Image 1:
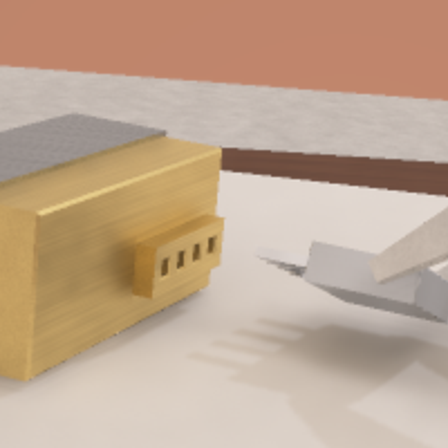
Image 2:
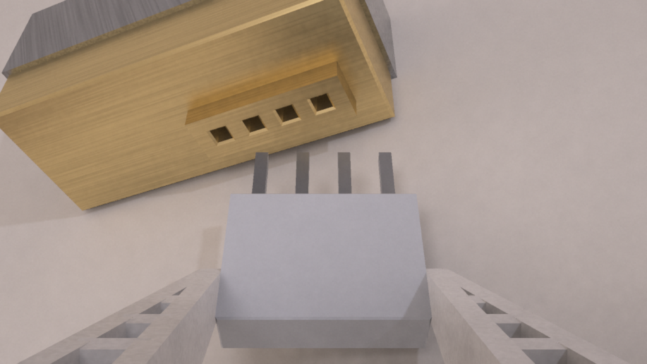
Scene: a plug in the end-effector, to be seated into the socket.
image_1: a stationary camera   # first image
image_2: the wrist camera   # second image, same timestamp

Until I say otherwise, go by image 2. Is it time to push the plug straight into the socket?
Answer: No. Turn the plug 22 degrees counterclockwise, as seen from its tail end. Move the plug 11 mm left and 5 mm away from the camera. Then guide it straight in.
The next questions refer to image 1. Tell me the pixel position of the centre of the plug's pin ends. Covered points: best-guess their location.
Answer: (273, 260)
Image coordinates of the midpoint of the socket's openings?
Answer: (189, 256)
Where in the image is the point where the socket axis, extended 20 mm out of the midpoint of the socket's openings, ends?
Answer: (270, 274)
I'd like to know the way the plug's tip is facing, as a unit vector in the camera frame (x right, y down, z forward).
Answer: [-0.93, -0.20, 0.31]
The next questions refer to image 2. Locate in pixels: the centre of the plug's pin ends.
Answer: (323, 156)
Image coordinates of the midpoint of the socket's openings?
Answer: (270, 120)
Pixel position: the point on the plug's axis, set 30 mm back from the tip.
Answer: (323, 282)
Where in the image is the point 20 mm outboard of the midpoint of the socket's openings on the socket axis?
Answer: (264, 187)
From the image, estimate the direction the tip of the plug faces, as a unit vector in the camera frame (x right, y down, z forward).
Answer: [0.00, -0.72, 0.69]
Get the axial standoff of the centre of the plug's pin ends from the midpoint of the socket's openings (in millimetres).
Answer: 16 mm
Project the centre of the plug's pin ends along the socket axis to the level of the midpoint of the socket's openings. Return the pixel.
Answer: (323, 104)
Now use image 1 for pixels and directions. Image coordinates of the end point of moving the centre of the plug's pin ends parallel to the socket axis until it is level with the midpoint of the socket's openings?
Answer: (212, 247)
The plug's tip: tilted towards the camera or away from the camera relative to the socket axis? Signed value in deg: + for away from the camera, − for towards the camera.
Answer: 0
